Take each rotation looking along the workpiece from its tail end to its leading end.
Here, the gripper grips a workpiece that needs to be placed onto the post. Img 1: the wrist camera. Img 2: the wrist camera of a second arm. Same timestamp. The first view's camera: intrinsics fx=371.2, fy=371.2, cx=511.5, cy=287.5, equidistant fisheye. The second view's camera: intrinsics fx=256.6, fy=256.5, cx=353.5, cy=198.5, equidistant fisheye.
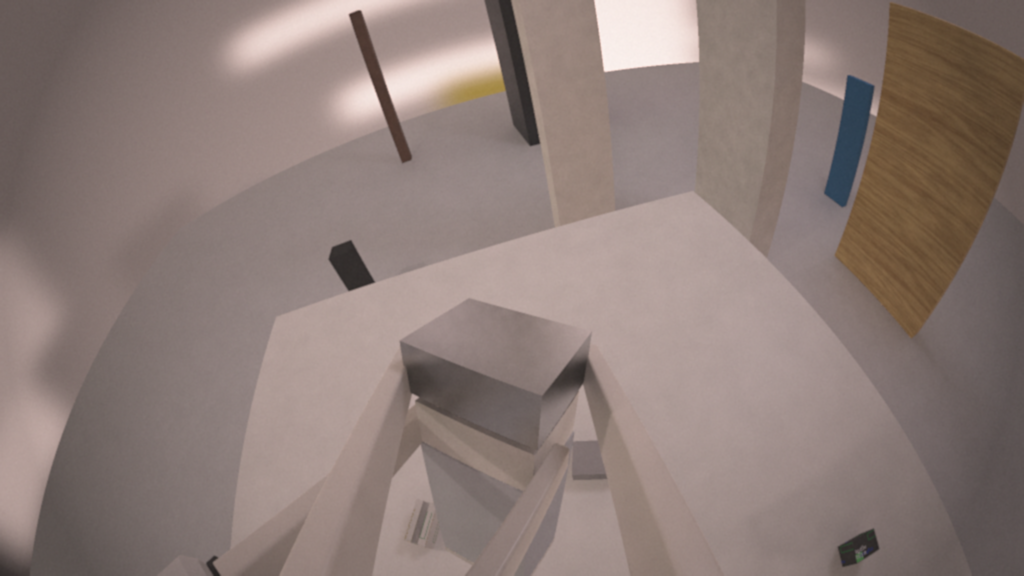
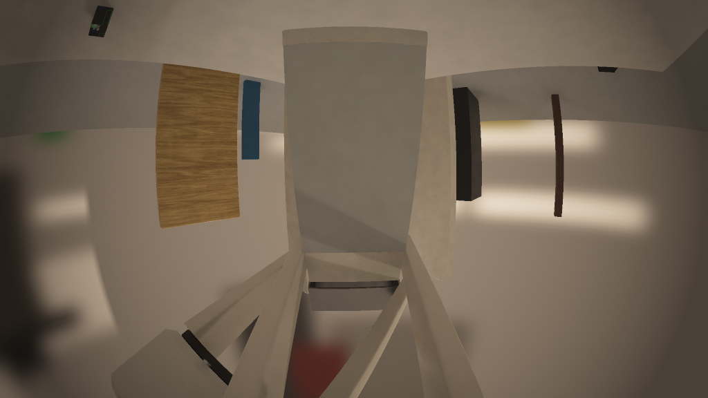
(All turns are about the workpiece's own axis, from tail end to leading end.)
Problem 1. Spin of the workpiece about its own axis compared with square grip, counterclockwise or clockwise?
Clockwise
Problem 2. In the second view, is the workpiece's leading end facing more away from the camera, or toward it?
Toward
